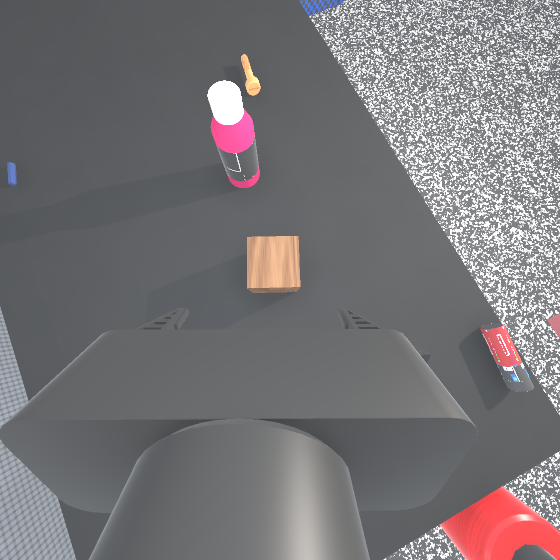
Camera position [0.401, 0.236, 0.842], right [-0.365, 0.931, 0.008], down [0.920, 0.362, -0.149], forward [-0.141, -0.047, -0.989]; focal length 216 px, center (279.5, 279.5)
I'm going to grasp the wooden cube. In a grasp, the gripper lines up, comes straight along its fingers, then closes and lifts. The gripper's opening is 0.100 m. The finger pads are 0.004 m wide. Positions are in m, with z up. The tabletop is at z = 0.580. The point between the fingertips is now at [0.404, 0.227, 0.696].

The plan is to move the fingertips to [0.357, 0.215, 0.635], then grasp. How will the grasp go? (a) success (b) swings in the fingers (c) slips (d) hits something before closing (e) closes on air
e

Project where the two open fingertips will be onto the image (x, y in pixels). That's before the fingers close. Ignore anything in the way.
[224, 261] and [325, 261]

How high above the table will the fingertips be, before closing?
0.055 m
